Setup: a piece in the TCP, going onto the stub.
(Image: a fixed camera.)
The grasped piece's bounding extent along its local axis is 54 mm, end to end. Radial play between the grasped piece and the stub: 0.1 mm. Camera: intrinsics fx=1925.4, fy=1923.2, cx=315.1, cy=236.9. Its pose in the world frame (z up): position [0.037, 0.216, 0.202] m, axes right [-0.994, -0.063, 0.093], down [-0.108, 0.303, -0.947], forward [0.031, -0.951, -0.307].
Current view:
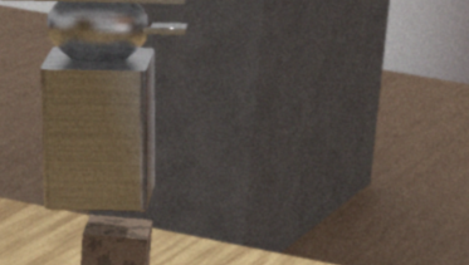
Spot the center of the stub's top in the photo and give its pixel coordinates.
[118, 226]
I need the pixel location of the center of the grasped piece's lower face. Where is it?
[100, 196]
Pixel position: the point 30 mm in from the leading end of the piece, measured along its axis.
[97, 11]
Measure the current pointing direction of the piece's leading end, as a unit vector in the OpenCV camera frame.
[-0.02, 0.95, 0.31]
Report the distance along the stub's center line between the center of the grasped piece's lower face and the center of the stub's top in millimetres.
5.9 mm
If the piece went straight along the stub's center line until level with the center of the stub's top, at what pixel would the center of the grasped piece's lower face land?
[98, 231]
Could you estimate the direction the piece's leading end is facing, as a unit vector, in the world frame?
[-0.07, -0.01, -1.00]
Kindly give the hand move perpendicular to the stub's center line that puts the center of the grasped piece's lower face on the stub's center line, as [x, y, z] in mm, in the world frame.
[-2.7, -3.2, 0.0]
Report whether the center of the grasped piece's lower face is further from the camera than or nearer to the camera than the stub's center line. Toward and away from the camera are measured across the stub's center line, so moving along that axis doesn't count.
nearer
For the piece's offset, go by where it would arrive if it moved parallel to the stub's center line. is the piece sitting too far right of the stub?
no
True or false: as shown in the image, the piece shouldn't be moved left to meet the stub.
True
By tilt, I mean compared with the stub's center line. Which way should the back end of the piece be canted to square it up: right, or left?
It should be canted right.
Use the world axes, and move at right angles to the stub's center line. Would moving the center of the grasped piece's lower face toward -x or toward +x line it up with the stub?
-x
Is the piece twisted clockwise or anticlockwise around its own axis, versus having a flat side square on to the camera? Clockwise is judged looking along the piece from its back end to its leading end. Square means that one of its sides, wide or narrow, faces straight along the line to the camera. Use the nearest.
clockwise
